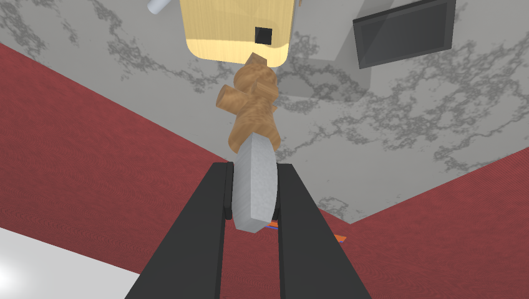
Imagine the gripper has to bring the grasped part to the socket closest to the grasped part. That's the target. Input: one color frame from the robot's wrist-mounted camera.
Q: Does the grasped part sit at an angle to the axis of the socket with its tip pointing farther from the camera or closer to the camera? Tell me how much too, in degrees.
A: Closer, 1°
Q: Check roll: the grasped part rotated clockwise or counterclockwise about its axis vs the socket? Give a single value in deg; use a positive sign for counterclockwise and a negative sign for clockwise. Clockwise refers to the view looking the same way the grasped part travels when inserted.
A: -29
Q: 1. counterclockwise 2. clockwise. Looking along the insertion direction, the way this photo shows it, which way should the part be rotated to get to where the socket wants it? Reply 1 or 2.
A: 1
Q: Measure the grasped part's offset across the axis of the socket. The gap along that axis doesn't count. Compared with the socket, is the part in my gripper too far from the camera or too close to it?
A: It's too far from the camera.
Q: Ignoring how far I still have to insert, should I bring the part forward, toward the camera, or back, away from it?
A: I should bring it forward.
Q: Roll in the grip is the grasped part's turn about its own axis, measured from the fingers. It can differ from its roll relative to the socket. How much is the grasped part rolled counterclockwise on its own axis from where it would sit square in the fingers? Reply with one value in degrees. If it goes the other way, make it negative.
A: -29
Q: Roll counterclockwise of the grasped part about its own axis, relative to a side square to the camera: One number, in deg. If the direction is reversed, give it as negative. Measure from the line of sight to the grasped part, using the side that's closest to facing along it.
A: -30
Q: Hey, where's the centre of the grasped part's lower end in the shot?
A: (255,61)
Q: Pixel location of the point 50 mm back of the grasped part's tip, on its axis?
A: (254,155)
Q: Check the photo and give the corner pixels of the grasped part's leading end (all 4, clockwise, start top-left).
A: (252,51), (266,59), (258,70), (244,63)
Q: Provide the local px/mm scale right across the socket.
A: 2.2
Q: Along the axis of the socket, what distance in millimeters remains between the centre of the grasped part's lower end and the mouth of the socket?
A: 20.0 mm
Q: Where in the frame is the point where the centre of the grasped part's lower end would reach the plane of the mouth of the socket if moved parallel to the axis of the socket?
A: (263,39)
